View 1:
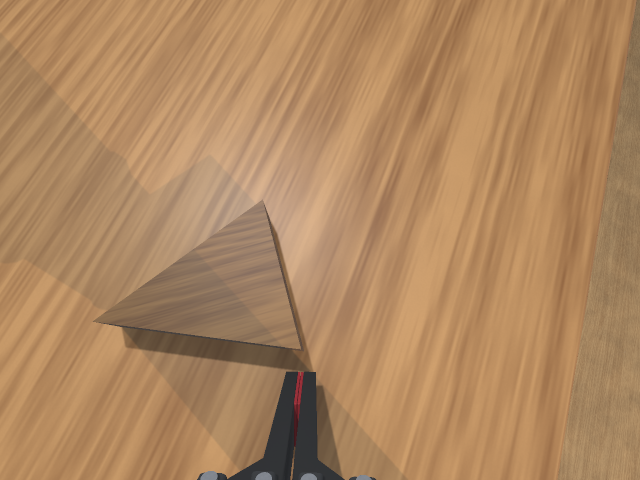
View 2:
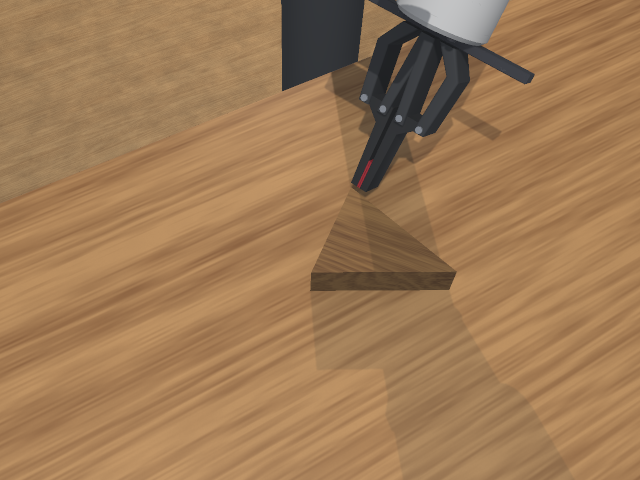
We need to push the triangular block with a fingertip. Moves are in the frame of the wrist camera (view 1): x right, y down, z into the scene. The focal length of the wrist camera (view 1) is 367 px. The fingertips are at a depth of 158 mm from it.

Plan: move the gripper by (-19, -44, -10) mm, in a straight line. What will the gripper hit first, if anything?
The triangular block
